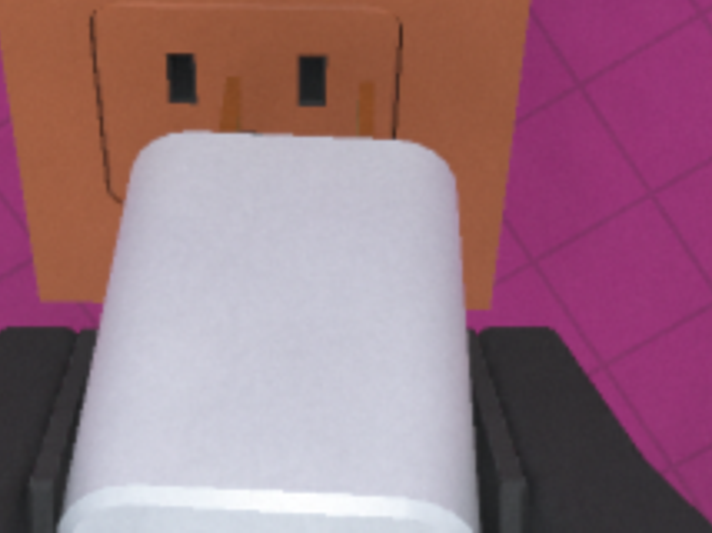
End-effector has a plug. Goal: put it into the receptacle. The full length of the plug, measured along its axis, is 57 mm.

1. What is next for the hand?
Tilt the plug's back end 17 degrees farther from the camera, pivoting on its leading end. Shift the plug 5.2 mm left. Then push it straight in.
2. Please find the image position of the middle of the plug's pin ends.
[299, 149]
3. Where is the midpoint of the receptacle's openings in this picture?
[247, 113]
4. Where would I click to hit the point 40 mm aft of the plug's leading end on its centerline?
[278, 463]
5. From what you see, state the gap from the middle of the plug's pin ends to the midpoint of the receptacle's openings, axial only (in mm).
4.1 mm
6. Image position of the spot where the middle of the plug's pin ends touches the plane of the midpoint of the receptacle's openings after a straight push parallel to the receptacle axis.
[299, 115]
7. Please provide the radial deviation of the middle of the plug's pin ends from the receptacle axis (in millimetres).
5.2 mm
